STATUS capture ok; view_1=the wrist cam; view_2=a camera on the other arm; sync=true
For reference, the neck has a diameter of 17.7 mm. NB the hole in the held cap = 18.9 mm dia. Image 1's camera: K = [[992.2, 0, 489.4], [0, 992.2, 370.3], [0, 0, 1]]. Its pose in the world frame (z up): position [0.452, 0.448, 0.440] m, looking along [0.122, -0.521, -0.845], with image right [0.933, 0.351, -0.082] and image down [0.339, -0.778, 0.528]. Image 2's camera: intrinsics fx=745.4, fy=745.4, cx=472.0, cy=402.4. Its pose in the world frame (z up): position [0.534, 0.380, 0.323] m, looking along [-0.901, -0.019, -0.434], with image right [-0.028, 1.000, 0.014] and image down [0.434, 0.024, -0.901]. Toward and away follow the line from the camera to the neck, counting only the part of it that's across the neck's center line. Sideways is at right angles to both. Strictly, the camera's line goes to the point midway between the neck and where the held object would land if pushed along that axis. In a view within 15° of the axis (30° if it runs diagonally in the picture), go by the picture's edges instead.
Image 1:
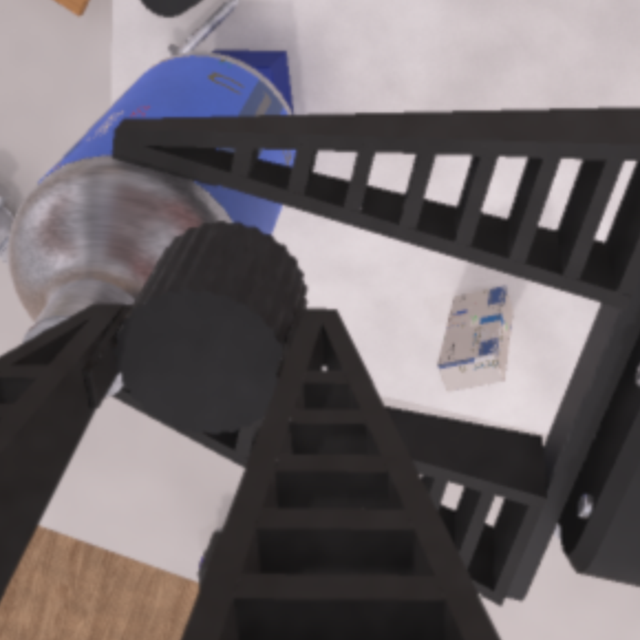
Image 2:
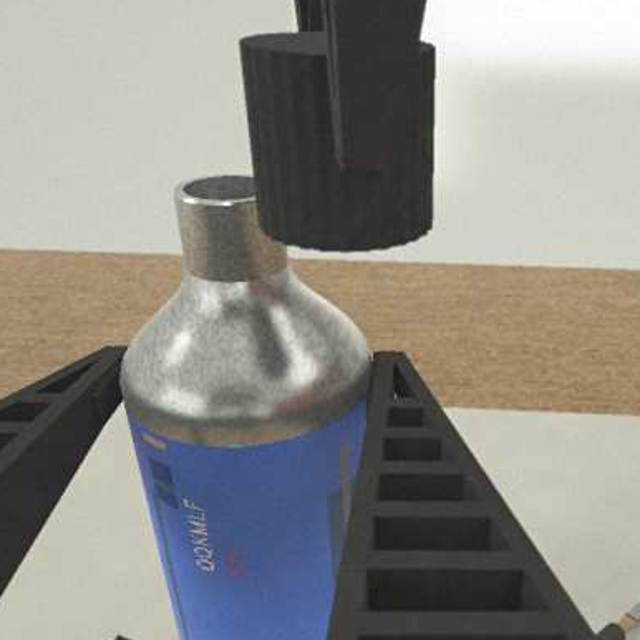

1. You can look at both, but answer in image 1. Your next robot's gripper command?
Move the held cap 17 mm to the left and 28 mm away from the viewer. Then guide it straight on.
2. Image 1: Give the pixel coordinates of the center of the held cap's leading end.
(232, 289)
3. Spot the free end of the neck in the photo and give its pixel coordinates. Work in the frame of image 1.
(74, 361)
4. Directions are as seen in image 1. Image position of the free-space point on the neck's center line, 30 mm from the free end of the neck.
(7, 469)
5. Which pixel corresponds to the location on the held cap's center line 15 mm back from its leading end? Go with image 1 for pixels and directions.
(213, 336)
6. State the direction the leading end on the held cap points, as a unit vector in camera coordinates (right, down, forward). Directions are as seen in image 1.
[-0.03, -0.53, 0.85]
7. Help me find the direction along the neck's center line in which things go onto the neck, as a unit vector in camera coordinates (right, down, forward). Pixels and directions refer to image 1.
[-0.03, -0.53, 0.85]
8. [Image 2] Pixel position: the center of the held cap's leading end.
(347, 222)
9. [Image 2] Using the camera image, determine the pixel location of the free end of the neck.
(228, 187)
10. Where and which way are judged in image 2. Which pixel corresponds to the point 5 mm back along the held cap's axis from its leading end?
(345, 187)
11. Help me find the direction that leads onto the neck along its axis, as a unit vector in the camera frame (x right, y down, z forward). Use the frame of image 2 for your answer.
[-0.05, 0.85, 0.53]
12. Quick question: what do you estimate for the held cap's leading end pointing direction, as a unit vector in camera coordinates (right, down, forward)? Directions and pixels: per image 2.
[-0.05, 0.85, 0.53]
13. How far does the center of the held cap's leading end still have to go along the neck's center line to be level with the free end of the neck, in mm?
3 mm
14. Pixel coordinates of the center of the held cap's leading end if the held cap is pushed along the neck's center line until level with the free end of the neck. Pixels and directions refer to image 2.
(348, 240)
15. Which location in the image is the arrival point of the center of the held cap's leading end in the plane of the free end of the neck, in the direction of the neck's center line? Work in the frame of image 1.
(235, 282)
